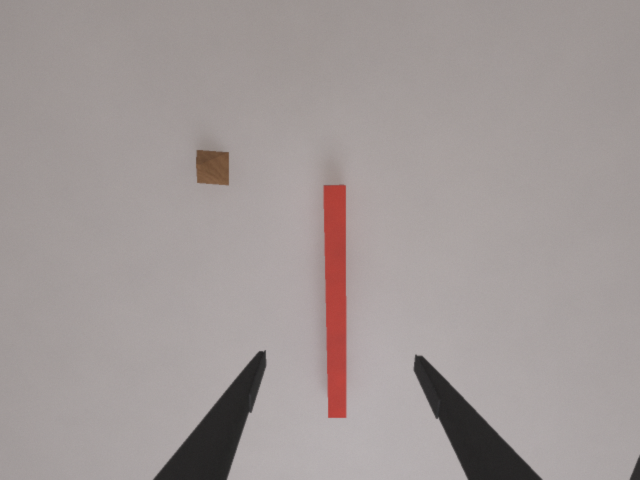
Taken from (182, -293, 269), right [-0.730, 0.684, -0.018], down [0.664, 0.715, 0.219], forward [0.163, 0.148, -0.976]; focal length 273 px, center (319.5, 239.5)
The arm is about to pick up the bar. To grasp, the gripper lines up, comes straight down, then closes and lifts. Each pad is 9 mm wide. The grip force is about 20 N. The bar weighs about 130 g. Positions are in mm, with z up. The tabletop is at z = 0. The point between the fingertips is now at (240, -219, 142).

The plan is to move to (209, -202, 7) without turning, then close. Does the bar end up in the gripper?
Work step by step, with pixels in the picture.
Open fingertips: (328, 264) and (406, 266)
Their height above the table: 7 mm
Way in: a finger hits the bar at (328, 266).
Answer: No.
